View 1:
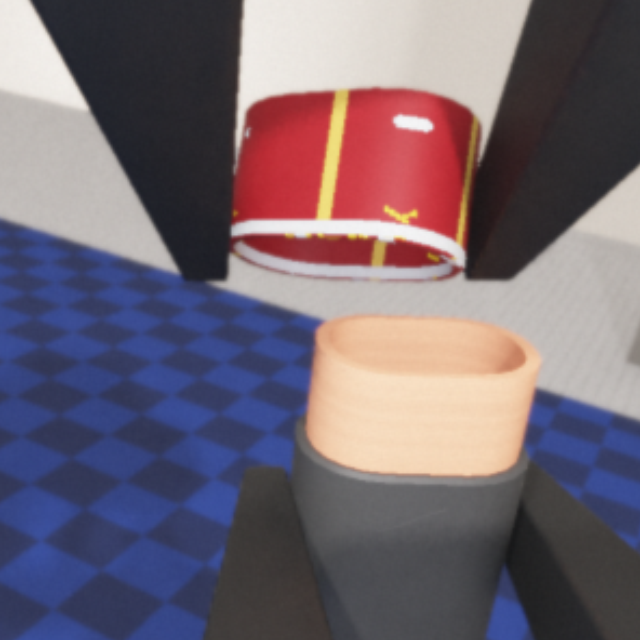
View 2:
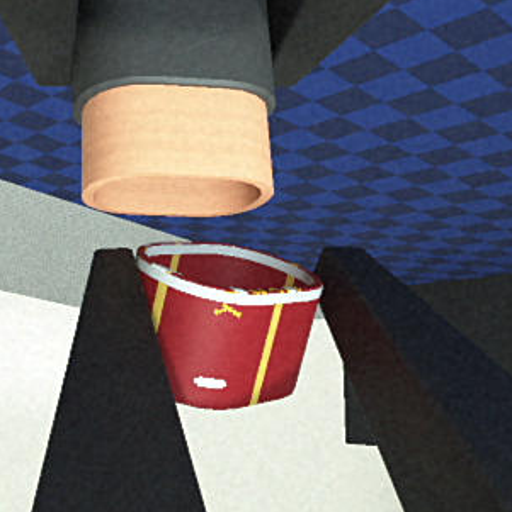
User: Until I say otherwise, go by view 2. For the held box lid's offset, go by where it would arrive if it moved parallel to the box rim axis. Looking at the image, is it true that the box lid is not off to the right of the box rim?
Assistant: No
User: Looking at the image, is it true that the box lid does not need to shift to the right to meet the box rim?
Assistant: Yes
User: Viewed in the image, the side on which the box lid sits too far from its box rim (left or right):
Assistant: Right
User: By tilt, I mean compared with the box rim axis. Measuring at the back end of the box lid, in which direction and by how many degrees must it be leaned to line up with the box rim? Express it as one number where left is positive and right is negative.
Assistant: -15°
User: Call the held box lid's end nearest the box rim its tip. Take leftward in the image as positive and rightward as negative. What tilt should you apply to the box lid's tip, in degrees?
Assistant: 15°
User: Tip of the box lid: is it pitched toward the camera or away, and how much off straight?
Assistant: Toward, 28°
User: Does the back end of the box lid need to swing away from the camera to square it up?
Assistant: No
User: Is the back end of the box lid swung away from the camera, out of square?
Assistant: Yes
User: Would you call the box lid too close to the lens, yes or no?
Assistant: No
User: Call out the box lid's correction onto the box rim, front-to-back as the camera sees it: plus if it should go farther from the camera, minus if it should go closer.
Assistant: -10.9 mm
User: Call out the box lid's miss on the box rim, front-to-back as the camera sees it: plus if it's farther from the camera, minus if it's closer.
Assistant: +10.9 mm
